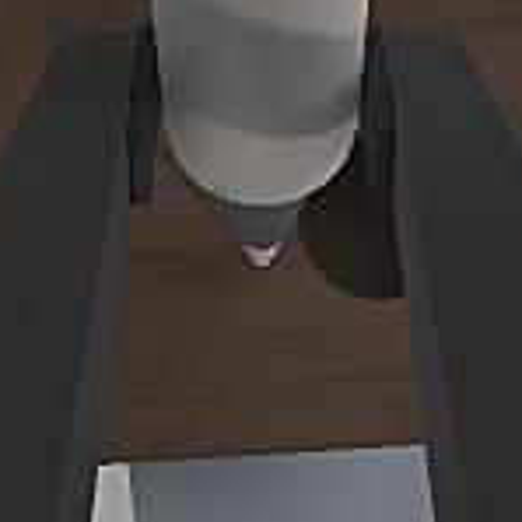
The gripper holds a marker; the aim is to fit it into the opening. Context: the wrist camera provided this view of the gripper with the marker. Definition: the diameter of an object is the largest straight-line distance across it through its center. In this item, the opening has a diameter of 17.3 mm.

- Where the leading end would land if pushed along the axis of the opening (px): (262, 258)
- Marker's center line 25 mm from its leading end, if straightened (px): (245, 259)
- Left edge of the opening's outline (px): (294, 214)
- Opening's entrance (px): (378, 214)
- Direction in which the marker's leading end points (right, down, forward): [0.03, 0.54, 0.84]
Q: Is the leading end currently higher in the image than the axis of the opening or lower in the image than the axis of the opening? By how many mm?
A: 4.4 mm lower
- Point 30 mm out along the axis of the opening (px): (378, 208)
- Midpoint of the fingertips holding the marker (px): (260, 61)
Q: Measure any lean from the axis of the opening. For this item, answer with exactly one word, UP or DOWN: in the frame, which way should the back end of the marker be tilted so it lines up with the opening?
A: DOWN
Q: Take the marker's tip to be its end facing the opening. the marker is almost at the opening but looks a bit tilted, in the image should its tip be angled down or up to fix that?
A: its tip should be angled up.
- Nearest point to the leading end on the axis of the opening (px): (378, 214)
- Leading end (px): (261, 258)
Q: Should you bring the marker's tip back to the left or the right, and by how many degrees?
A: The right, 3°
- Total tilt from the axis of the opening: 20°
